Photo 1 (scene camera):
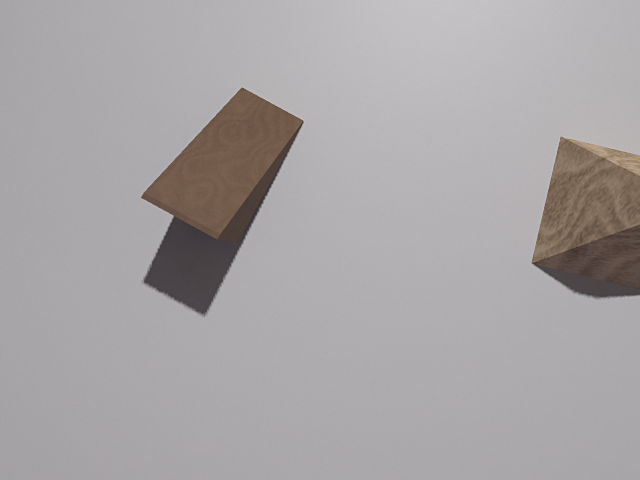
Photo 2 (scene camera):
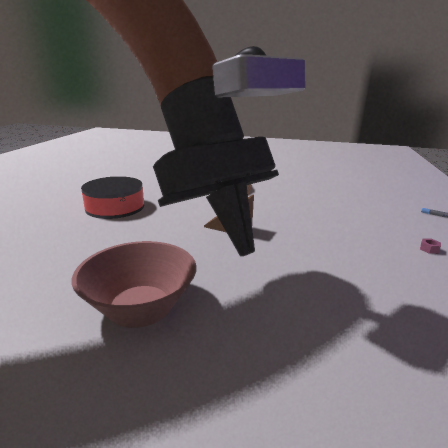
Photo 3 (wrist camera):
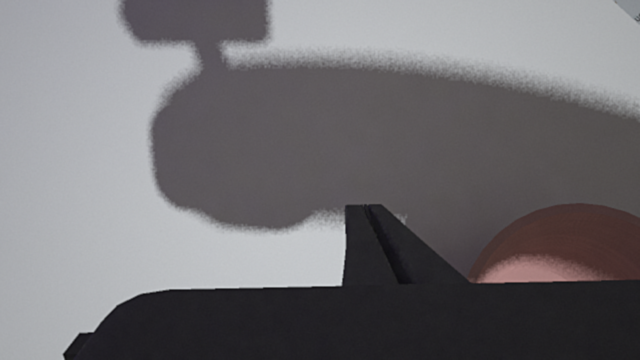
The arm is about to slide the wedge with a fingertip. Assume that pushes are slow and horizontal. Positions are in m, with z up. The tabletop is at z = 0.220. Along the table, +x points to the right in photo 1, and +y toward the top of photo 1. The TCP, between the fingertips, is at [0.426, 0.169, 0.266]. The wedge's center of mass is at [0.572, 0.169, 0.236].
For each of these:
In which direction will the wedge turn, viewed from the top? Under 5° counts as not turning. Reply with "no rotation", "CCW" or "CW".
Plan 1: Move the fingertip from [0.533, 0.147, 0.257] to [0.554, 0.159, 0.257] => no rotation
